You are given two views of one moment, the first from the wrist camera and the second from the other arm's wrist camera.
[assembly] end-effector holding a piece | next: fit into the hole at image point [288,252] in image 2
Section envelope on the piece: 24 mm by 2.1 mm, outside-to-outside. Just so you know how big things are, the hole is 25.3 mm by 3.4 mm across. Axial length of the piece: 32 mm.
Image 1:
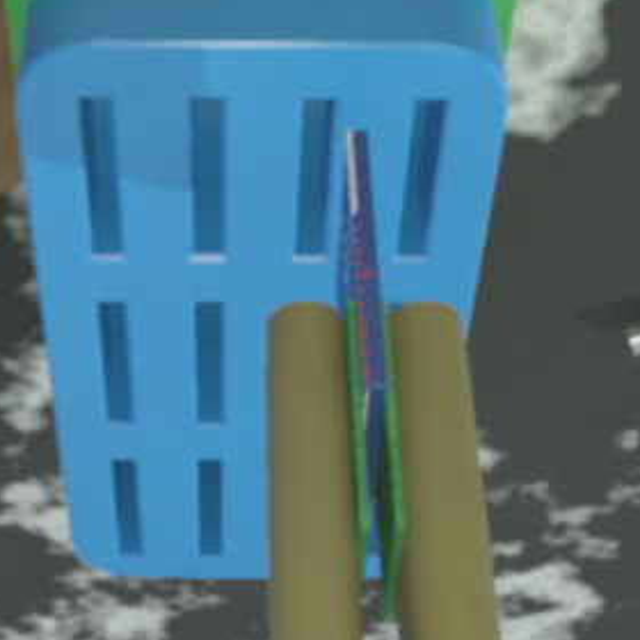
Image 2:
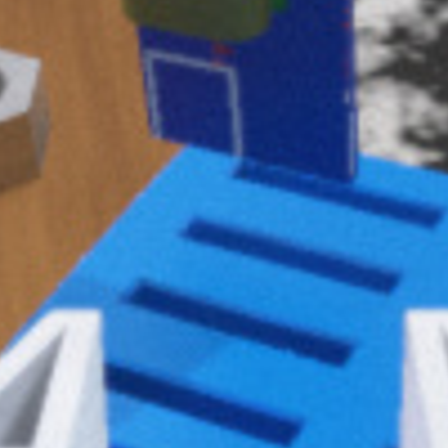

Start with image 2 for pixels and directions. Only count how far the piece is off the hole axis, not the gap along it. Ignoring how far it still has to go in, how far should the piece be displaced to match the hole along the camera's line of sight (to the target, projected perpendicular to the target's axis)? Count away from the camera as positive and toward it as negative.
-5.6 mm
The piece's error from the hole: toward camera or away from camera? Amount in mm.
Away from camera, 5.6 mm.
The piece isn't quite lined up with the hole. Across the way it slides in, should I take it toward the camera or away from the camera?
toward
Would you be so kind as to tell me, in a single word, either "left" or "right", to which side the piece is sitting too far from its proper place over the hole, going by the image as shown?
left
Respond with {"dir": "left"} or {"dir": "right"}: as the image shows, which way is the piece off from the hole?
{"dir": "left"}
